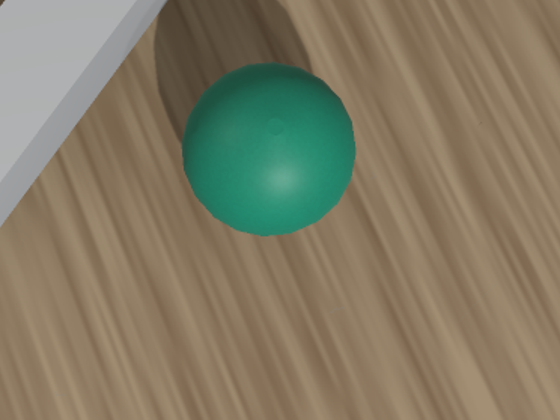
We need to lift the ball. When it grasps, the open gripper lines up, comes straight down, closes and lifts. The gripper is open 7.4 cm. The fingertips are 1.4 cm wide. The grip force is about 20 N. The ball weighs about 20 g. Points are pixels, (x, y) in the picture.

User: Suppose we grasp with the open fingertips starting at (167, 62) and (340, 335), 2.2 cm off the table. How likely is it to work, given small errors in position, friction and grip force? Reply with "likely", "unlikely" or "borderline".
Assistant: likely
